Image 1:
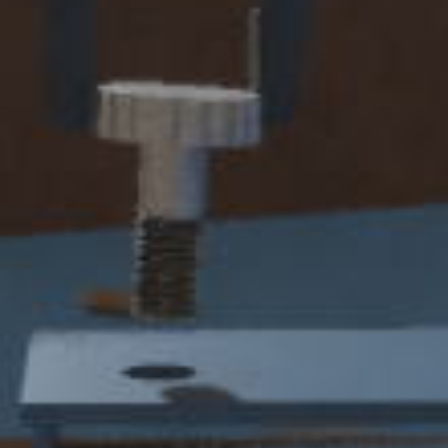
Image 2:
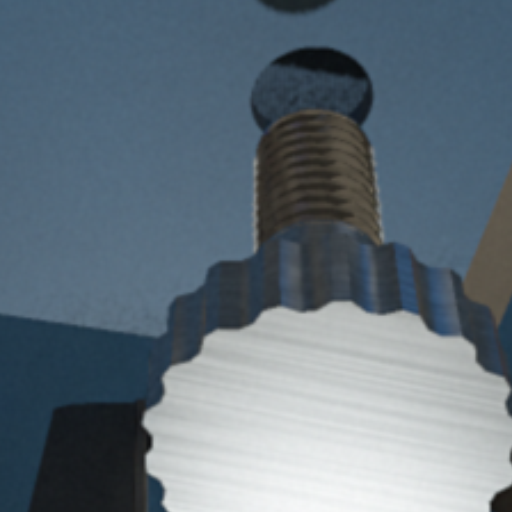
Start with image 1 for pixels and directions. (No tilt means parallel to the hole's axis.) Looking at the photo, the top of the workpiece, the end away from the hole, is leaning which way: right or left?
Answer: right

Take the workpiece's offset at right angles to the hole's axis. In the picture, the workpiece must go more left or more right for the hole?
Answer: More left
